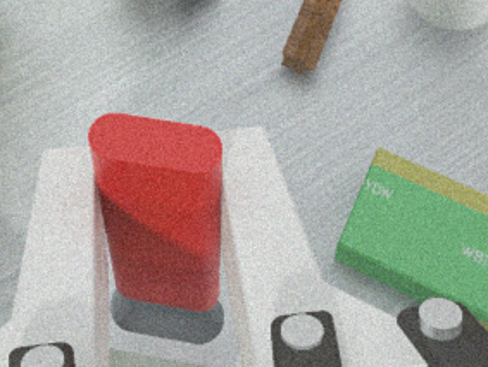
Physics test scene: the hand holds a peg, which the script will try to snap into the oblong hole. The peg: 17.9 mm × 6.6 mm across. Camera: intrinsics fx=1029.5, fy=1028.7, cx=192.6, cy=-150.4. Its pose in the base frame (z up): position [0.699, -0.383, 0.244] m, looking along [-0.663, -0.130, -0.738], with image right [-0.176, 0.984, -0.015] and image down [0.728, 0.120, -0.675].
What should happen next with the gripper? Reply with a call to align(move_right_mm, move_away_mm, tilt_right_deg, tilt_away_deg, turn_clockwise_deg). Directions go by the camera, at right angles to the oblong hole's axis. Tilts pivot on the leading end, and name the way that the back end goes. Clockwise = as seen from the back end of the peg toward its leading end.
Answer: align(-0.5, -0.5, 0, 0, 0)
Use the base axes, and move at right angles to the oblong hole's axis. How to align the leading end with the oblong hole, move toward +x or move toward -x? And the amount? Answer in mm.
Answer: 0.7 mm +x
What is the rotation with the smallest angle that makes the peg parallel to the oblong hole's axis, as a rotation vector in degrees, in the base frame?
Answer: [0, 0, 0]
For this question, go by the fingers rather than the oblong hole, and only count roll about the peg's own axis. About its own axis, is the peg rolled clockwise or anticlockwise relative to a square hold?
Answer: Clockwise
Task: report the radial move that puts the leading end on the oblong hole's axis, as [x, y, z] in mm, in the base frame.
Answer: [0.7, -0.3, 0.0]
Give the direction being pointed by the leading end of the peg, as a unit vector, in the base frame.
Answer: [0.00, 0.00, -1.00]
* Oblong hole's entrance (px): (166, 311)
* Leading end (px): (167, 285)
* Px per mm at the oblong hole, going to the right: 5.7
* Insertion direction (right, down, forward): [0.01, 0.68, 0.74]
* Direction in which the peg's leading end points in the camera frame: [0.01, 0.67, 0.74]
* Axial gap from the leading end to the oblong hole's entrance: 10.9 mm
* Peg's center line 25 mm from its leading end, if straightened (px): (161, 225)
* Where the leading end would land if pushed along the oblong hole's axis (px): (169, 307)
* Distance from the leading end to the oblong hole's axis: 0.7 mm
